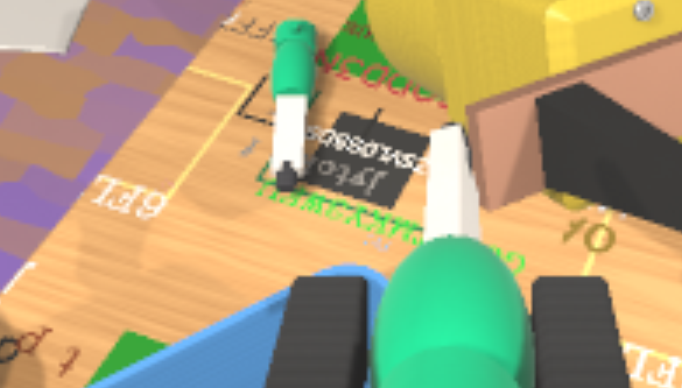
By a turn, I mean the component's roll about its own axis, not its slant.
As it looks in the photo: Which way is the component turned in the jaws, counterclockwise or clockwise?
Counterclockwise
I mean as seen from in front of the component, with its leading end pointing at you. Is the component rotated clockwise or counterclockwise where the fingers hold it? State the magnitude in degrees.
Clockwise, 15 degrees
